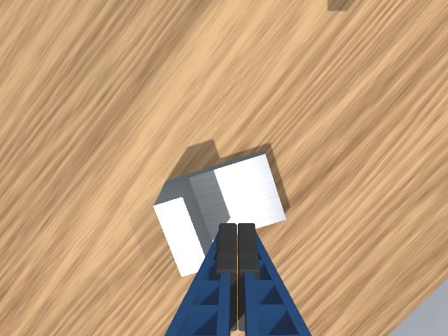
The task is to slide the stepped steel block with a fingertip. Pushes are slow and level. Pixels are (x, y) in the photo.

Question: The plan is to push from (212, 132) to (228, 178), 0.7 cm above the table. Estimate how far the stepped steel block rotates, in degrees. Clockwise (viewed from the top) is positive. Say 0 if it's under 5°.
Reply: 22

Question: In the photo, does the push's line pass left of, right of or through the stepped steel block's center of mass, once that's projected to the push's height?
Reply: Right of it

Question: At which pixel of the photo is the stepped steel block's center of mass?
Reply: (207, 211)
